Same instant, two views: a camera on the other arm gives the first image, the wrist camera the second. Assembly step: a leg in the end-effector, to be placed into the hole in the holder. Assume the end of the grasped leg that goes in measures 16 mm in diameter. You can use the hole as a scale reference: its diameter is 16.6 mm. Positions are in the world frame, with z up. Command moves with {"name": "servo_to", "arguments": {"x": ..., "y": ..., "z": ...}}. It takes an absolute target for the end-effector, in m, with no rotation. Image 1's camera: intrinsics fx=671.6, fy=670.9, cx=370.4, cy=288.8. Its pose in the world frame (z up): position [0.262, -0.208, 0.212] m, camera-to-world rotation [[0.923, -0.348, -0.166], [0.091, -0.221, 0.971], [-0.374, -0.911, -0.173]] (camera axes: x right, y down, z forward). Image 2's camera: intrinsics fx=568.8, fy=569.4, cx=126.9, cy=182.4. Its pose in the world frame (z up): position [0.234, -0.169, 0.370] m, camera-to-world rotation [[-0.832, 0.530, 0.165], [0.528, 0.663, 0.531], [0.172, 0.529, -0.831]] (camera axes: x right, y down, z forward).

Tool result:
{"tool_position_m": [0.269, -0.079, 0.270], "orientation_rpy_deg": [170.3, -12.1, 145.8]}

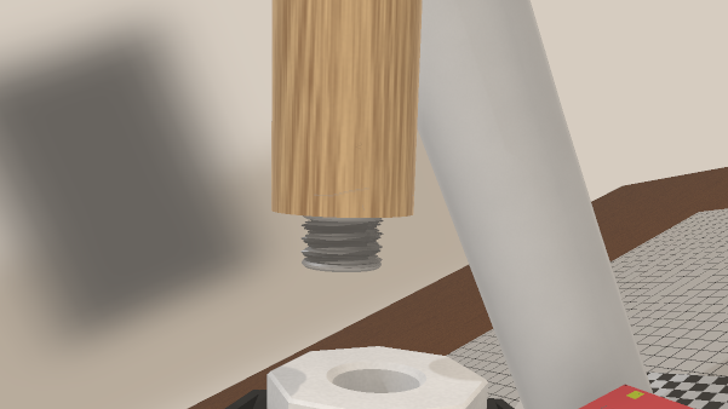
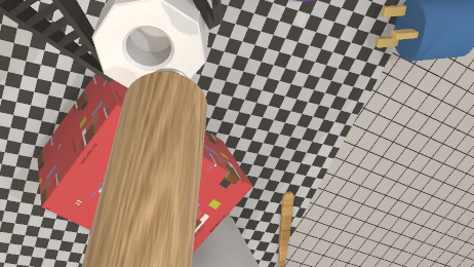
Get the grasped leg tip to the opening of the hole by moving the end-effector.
{"name": "servo_to", "arguments": {"x": 0.268, "y": -0.086, "z": 0.249}}
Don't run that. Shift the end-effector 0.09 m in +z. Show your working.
Now at [0.269, -0.079, 0.270]
Move by [0.000, 0.000, 0.090]
x: 0.269 + 0.000 = 0.269
y: -0.079 + 0.000 = -0.079
z: 0.270 + 0.090 = 0.360
So: {"name": "servo_to", "arguments": {"x": 0.269, "y": -0.079, "z": 0.360}}
